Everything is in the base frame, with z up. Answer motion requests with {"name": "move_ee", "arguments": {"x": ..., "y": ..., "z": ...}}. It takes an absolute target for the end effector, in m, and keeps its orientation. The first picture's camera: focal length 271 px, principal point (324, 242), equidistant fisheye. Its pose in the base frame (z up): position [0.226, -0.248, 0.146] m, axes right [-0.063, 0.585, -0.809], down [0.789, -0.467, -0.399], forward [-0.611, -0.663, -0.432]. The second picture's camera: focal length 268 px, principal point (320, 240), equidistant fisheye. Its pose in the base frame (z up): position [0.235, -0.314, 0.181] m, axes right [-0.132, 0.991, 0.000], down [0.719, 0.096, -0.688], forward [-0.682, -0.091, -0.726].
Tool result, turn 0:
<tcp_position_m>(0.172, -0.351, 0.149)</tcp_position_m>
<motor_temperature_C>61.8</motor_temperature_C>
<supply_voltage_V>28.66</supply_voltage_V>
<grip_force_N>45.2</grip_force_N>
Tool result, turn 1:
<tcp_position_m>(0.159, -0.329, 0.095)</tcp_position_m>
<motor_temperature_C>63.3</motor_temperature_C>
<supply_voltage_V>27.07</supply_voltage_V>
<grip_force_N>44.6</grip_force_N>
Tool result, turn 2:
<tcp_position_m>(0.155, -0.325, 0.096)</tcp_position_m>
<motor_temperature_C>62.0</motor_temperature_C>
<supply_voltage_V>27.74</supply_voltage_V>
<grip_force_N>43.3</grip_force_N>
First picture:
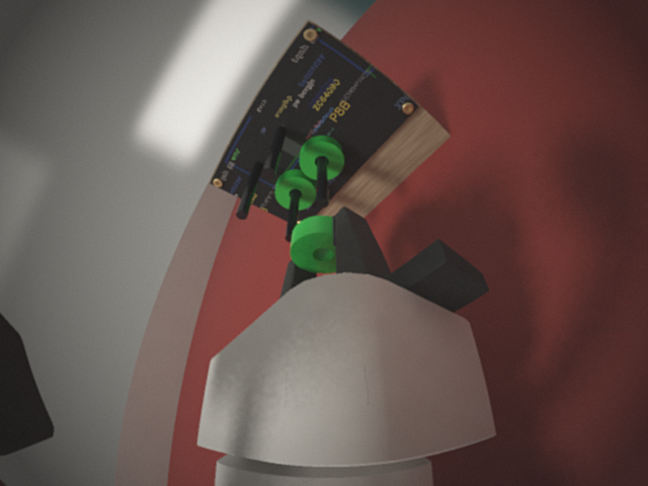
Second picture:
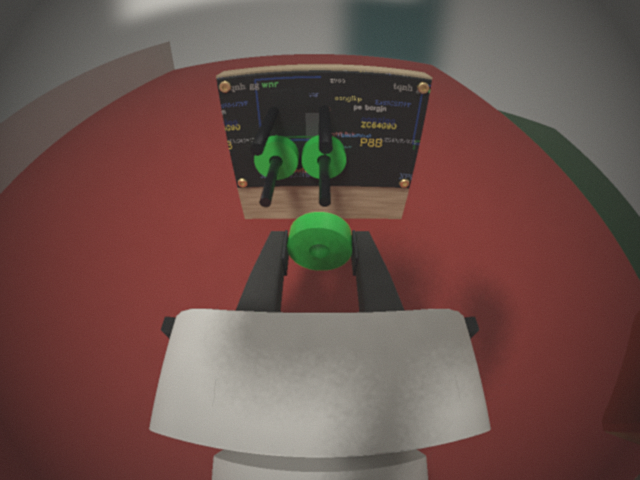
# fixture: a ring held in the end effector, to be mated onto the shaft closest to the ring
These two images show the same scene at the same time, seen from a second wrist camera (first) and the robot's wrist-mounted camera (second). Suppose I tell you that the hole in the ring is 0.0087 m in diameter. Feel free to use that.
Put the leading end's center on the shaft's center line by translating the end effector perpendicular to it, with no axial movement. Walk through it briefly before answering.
Now at (0.155, -0.325, 0.096)
Move by (0.000, 0.002, 0.002)
x: 0.155 + 0.000 = 0.155
y: -0.325 + 0.002 = -0.323
z: 0.096 + 0.002 = 0.098
Answer: {"name": "move_ee", "arguments": {"x": 0.155, "y": -0.323, "z": 0.098}}
